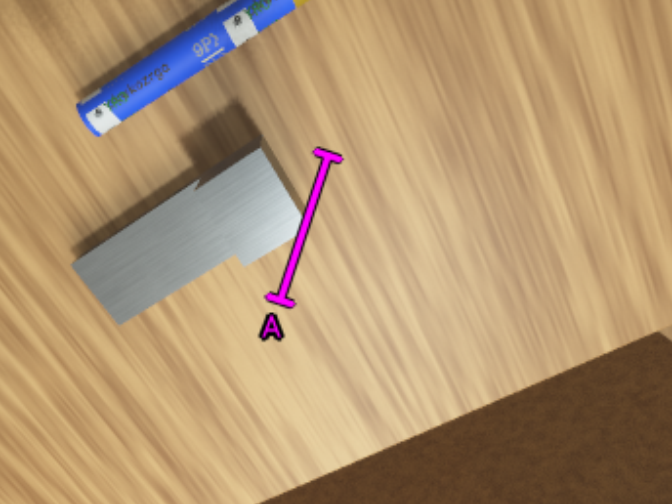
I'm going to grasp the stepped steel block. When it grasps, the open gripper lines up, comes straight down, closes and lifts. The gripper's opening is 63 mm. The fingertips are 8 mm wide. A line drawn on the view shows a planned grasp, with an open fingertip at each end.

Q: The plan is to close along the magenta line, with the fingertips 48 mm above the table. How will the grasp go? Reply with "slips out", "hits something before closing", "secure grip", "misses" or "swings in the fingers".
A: misses
